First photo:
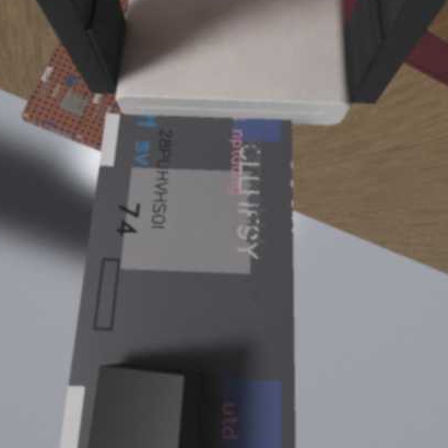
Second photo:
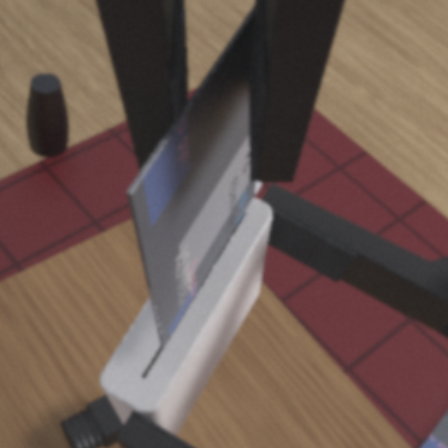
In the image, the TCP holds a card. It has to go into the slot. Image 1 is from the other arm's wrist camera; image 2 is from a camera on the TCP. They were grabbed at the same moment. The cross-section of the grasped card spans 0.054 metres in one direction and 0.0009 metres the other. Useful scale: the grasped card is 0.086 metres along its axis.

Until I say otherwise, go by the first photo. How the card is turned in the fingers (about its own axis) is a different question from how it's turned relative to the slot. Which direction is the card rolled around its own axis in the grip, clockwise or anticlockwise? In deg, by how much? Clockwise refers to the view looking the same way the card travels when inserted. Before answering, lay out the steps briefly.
Across its tip, its midline runs from [111, 114] to [286, 119]
Square in the fingers, that would run from [129, 128] to [280, 102]
So it's rolled about 28° clockwise
=> 28 deg clockwise
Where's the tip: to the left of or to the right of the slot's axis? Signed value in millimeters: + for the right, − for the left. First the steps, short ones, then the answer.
Tip at [198, 116], slot at [229, 109]
Gap along the axis ≈ 2.8 mm
Pushed straight in, it lands at [199, 108]
Its miss has a component of 29.6 px to the left
Scale that way ≈ 3.41 px/mm
Offset = 29.6 / 3.41 = 8.7 mm
=> -8.7
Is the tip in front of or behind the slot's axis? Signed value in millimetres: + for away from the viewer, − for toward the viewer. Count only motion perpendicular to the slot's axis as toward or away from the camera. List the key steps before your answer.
The first photo: tip at [198, 116], slot at [229, 109]
The second photo: tip at [213, 261], slot at [196, 290]
Let g be the gap along the axis, d the offset away from the first photo's camera, and s the offset to the right in the first photo
s ≈ -8.7 mm
In the first photo it looks 2.5 mm out along the axis: 0.92 g + 0.38 d + 0.01 s = 2.5
In the second photo it looks 5.1 mm across the axis (right is positive): -0.81 d - 0.58 s = 5.1
Solving: g = 2.8 mm, d = -0.1 mm
=> -0.1
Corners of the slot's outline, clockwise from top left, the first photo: [140, 105], [318, 112], [317, 113], [140, 107]
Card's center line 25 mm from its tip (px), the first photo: [193, 202]
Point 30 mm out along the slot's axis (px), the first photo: [224, 211]
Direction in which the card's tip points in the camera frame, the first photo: [0.04, -0.93, 0.36]
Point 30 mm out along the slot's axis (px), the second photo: [193, 246]
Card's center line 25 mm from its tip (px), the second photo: [213, 222]
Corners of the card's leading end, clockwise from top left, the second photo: [256, 187], [259, 188], [166, 343], [163, 341]
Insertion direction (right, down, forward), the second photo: [0.01, 0.42, 0.91]
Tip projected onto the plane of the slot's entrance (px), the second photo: [213, 265]
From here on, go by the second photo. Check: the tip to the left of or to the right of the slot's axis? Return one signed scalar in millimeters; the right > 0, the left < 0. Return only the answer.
4.8
